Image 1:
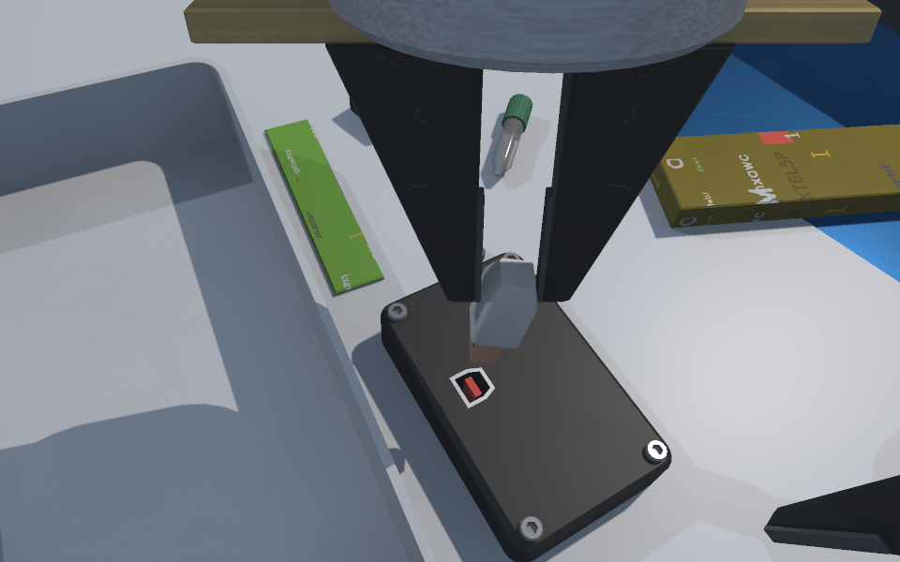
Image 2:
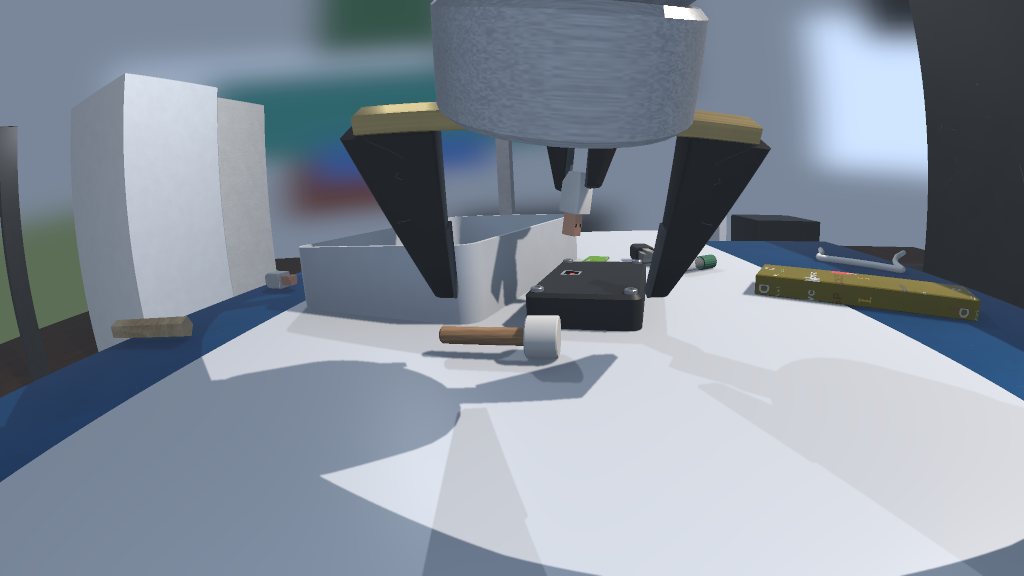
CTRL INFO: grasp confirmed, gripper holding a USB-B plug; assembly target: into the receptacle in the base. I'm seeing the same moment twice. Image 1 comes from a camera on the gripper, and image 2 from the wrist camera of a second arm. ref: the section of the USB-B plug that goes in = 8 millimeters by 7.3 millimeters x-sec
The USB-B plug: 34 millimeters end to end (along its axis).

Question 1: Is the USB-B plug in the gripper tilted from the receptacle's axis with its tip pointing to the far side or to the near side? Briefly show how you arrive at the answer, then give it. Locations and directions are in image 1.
Tip at (482, 351)
30 mm back along its center line: (512, 284)
If it were straight, that would be at (495, 290)
The difference has a component of 10.6 px to the far side
At about 3.51 px/mm, that's 10.6 / 3.51 = 3.0 mm
Its top leans asin(3.0 / 30) = 6° that way, so its tip points to the near side
So: near side
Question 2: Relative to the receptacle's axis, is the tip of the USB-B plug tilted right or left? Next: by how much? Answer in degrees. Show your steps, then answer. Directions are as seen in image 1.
Tip at (482, 351)
30 mm back along its center line: (512, 284)
If it were straight, that would be at (495, 290)
The difference has a component of 15.6 px right
At about 4.28 px/mm, that's 15.6 / 4.28 = 3.6 mm
Its top leans asin(3.6 / 30) = 7° that way, so its tip points left
So: left, 7°
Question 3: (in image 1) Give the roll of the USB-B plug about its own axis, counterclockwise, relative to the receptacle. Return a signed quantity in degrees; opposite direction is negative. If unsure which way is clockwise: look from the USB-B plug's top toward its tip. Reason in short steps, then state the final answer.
Across its tip, its midline runs from (469, 349) to (495, 352)
Matched to the receptacle, that would run from (471, 355) to (493, 346)
So it's rolled about 30° clockwise
So: -30
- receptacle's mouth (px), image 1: (473, 385)
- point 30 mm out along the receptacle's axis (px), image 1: (484, 335)
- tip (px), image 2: (571, 234)
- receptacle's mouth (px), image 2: (571, 272)
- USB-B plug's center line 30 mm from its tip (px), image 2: (578, 179)
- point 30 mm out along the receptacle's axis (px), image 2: (570, 218)
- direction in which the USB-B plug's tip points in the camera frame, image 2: [-0.10, 0.96, 0.27]
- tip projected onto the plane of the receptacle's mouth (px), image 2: (572, 272)
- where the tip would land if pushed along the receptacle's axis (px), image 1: (475, 384)
